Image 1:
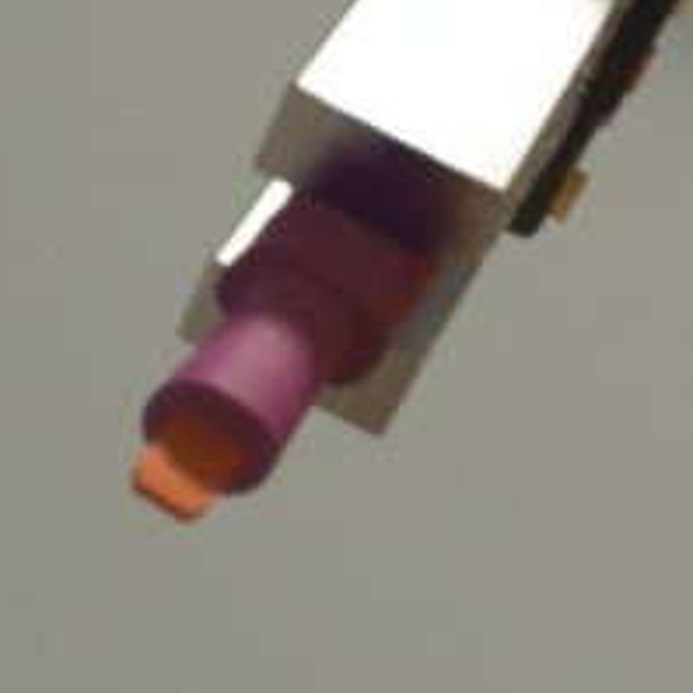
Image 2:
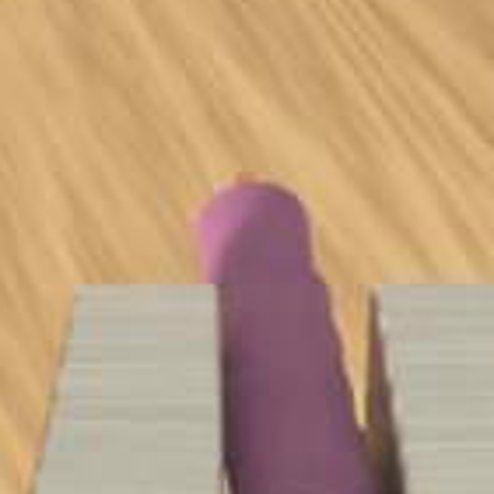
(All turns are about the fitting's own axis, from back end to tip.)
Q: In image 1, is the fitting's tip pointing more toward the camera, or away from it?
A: toward
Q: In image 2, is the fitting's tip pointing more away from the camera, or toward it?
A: away
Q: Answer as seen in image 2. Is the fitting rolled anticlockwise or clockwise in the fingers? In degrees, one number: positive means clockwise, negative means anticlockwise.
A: -8
